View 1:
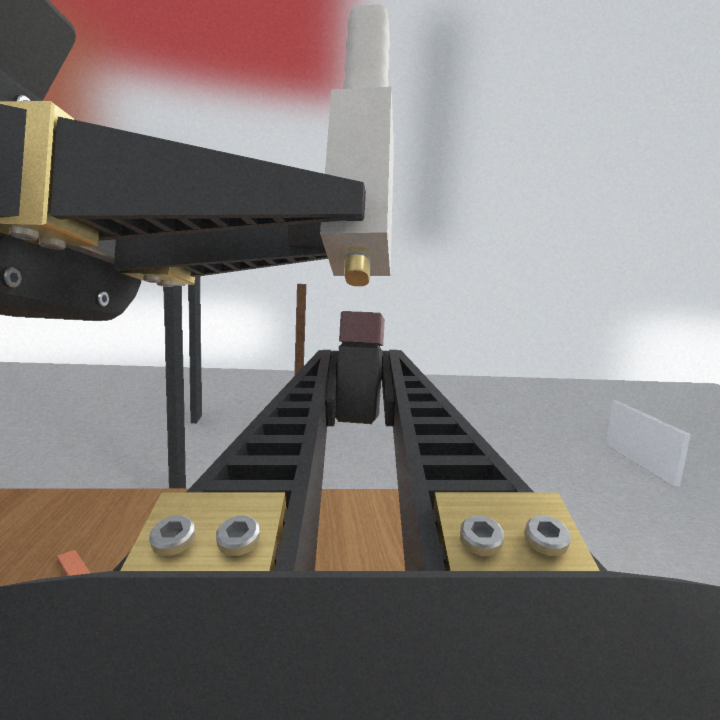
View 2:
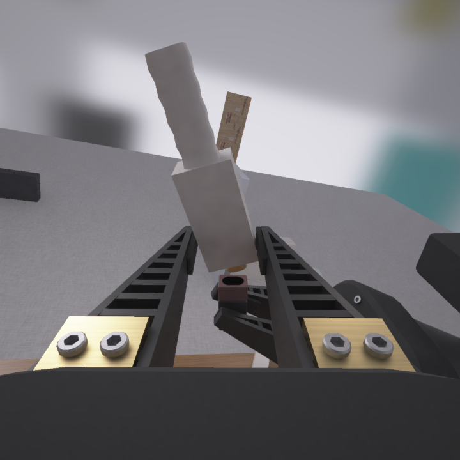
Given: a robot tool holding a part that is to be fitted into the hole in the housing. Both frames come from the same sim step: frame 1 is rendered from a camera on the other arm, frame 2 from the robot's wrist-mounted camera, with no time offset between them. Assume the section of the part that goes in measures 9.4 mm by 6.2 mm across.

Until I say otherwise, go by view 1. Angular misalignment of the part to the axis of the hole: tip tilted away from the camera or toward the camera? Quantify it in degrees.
16° toward
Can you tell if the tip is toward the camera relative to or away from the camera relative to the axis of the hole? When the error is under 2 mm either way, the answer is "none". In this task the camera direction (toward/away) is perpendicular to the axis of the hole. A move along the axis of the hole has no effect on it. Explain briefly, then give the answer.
View 1: tip at [356, 278], hole at [363, 314]
View 2: tip at [237, 267], hole at [233, 280]
Let g be the gap along the axis, d the offset away from view 1's camera, and s the offset to the right in view 1
s ≈ -2.3 mm
In view 1 it looks 8.9 mm out along the axis: 0.99 g - 0.11 d = 8.9
In view 2 it looks 1.7 mm across the axis (right is positive): -0.99 d - 0.15 s = 1.7
Solving: g = 8.8 mm, d = -1.4 mm
Answer: none
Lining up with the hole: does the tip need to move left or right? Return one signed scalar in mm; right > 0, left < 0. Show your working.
Tip at [356, 278], hole at [363, 314]
Gap along the axis ≈ 8.8 mm
Pushed straight in, it lands at [354, 313]
Its miss has a component of 9.1 px left
Scale that way ≈ 3.96 px/mm
Offset = 9.1 / 3.96 = 2.3 mm
Answer: 2.3
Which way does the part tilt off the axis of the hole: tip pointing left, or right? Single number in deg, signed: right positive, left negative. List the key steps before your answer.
Tip at [356, 278]
50 mm back along its center line: [364, 119]
If it were straight, that would be at [368, 82]
The difference has a component of 2.4 px left
At about 3.73 px/mm, that's 2.4 / 3.73 = 0.6 mm
Its back end leans asin(0.6 / 50) = 1° that way, so its tip points right
Answer: 1
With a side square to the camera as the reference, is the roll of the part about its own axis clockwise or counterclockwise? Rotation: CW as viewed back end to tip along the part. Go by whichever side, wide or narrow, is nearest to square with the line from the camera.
Clockwise
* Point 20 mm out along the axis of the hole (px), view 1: [368, 236]
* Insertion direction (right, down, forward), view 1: [-0.06, 1.00, -0.02]
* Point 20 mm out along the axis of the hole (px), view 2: [233, 242]
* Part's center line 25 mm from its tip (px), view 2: [221, 218]
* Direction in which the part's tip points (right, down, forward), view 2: [0.27, 0.84, 0.48]
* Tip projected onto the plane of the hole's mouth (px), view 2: [236, 283]
